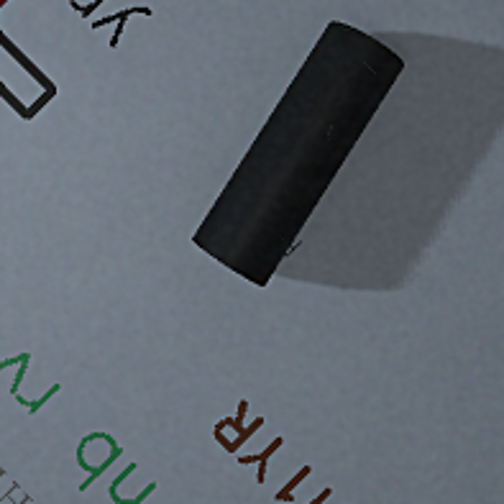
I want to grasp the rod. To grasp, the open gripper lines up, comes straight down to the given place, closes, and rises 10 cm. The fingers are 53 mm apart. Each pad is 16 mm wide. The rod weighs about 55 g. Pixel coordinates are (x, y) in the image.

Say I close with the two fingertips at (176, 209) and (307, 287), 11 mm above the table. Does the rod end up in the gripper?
Yes.
